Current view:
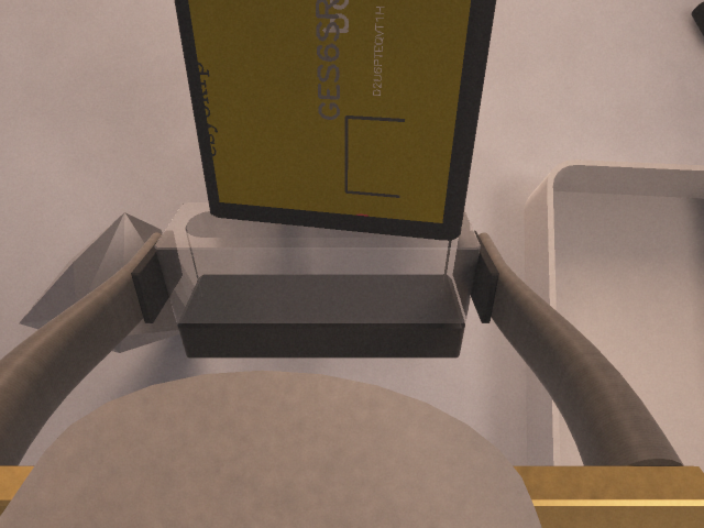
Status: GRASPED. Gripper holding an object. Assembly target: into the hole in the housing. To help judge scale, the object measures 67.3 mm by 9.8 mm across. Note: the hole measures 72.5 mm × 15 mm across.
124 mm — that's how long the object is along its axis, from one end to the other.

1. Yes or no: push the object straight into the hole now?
No. Tilt the object's tail end 3° closer to the camera, pivoting on its leading end. Twist it 11° counterclockwise, as seen from its tail end. Shift the object 3.1 mm left and 3.0 mm farther from the camera. Then guide it straight in.

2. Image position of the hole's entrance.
(319, 223)

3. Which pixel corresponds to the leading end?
(331, 221)

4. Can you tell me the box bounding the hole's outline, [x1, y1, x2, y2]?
[179, 210, 457, 237]

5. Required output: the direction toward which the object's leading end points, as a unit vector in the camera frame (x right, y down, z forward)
[-0.01, 0.85, 0.53]

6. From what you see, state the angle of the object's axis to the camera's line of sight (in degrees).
64°

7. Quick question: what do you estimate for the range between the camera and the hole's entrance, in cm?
12.6 cm

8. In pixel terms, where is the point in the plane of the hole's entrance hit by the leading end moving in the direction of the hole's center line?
(331, 228)
